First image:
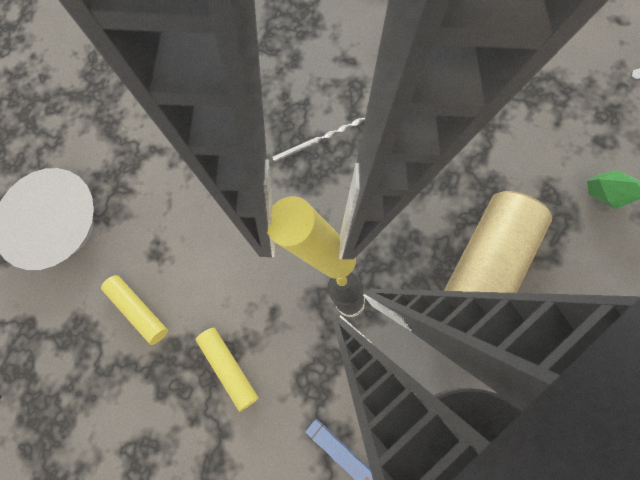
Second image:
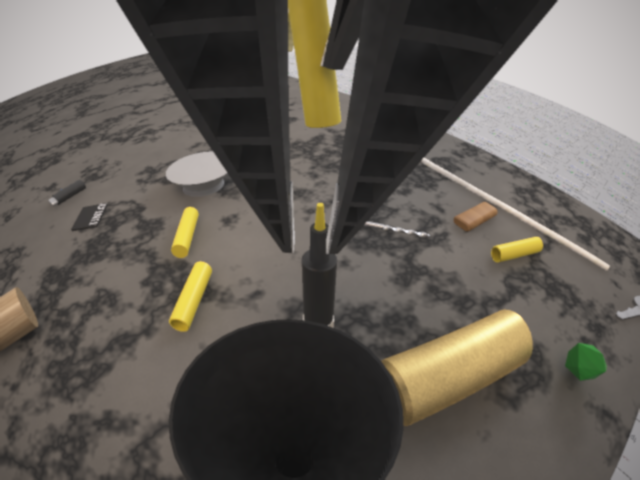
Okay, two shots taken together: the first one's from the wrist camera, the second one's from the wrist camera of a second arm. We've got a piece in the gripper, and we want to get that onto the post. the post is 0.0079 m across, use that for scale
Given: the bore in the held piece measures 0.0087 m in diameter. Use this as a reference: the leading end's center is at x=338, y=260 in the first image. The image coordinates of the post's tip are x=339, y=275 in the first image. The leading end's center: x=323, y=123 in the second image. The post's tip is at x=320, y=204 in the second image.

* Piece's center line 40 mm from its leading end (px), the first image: x=290, y=221
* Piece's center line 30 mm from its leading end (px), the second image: x=310, y=24
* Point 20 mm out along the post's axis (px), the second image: x=321, y=152
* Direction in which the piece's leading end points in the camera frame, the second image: [0.12, 0.83, 0.54]
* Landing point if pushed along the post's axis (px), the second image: x=321, y=208
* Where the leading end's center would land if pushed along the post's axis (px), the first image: x=345, y=279
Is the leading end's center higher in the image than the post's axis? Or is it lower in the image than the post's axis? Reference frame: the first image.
Lower
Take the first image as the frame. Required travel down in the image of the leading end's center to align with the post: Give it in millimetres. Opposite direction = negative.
-1.3
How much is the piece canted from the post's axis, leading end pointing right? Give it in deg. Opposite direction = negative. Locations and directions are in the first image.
10
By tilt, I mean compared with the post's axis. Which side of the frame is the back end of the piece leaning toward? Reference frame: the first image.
Left
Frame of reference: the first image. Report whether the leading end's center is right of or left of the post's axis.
Right
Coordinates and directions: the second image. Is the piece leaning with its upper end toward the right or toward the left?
Its upper end is leaning toward the left.
